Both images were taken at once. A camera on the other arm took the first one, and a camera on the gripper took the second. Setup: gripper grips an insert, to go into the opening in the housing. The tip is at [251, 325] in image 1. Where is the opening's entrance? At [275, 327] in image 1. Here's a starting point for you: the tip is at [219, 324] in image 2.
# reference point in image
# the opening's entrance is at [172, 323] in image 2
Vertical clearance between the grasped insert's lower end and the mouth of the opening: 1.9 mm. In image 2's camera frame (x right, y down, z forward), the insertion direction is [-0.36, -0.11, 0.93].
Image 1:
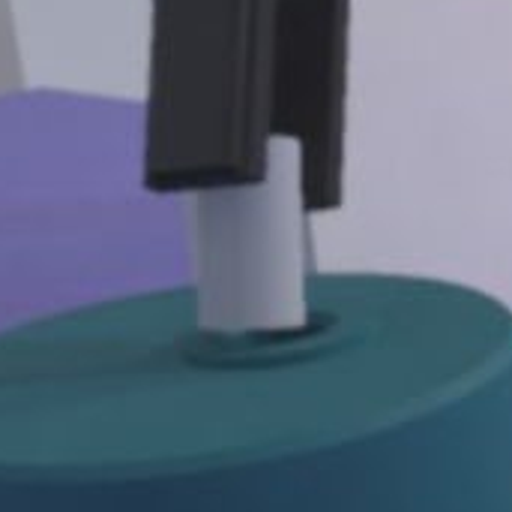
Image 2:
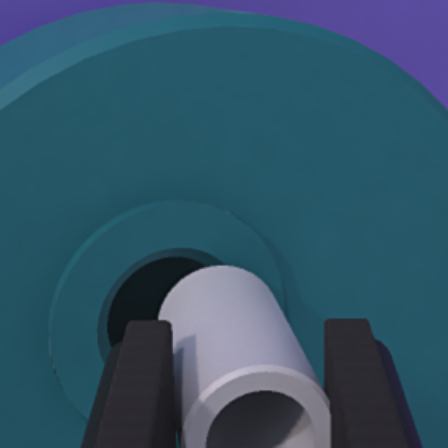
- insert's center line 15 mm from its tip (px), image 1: [248, 227]
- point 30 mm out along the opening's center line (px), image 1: [248, 137]
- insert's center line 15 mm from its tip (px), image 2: [238, 380]
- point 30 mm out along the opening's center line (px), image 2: [268, 435]
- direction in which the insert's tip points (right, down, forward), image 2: [-0.14, -0.14, 0.98]
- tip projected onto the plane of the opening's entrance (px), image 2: [213, 319]
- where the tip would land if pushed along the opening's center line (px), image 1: [253, 337]

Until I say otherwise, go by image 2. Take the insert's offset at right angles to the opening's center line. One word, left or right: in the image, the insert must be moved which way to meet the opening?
left

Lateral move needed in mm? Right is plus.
-5.7 mm

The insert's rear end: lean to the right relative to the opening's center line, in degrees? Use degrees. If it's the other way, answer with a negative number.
-13

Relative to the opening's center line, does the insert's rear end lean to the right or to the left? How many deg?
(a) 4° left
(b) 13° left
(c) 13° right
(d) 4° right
b

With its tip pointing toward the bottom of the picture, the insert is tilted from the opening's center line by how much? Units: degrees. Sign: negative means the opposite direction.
-1

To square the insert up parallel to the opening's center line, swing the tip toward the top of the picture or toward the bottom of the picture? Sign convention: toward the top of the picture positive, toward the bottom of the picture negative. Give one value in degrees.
-1
